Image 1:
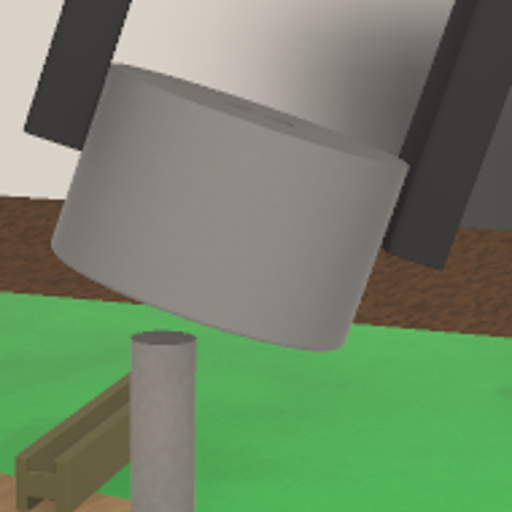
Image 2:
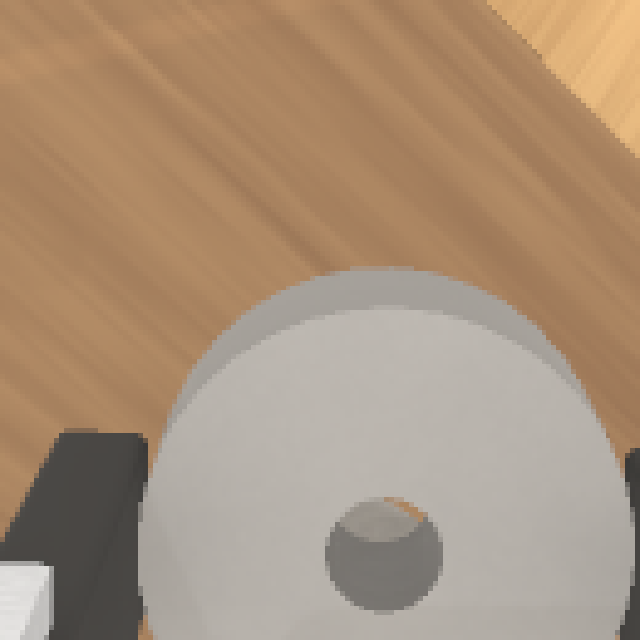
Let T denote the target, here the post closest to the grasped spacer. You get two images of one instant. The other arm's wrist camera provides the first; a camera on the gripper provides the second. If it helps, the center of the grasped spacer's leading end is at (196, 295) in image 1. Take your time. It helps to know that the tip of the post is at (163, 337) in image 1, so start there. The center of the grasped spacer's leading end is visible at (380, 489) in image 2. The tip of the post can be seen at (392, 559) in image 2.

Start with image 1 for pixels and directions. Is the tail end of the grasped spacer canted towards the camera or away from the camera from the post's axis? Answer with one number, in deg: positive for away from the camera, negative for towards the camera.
2
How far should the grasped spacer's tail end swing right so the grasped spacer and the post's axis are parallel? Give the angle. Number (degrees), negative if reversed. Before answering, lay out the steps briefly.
Leading end at (196, 295)
10 mm back along its center line: (233, 189)
If it were straight, that would be at (197, 184)
The difference has a component of 35.6 px right
At about 11.34 px/mm, that's 35.6 / 11.34 = 3.1 mm
Its tail end leans asin(3.1 / 10) = 18° that way, so its leading end points left
Answer: -18
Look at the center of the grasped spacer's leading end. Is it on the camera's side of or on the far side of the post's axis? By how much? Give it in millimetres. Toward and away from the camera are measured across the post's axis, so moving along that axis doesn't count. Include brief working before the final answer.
Image 1: leading end at (196, 295), post at (163, 337)
Image 2: leading end at (380, 489), post at (392, 559)
Let g be the gap along the axis, d the offset away from image 1's camera, and s the offset to the right in image 1
s ≈ 3.0 mm
In image 1 it looks 3.8 mm out along the axis: 0.97 g + 0.22 d = 3.8
In image 2 it looks -3.2 mm across the axis (down is positive): 0.85 d + 0.53 s = -3.2
Solving: g = 5.2 mm, d = -5.6 mm
Answer: Camera's side, 5.6 mm
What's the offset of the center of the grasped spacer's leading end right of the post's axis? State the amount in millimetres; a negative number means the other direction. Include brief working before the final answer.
Leading end at (196, 295), post at (163, 337)
Gap along the axis ≈ 5.2 mm
Pushed straight on, it lands at (196, 351)
Its miss has a component of 33.0 px right
Scale that way ≈ 10.95 px/mm
Offset = 33.0 / 10.95 = 3.0 mm
Answer: 3.0
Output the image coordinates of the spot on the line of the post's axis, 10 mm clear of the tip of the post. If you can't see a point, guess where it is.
(164, 231)
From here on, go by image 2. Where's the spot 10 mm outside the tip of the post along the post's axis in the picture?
(447, 595)
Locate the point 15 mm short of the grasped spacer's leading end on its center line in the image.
(383, 547)
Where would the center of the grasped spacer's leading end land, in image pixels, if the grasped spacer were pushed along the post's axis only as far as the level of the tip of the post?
(353, 473)
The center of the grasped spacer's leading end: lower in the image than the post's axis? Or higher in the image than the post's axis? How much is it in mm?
Higher, 5.8 mm
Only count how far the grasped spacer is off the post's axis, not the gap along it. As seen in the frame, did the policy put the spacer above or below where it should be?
Above
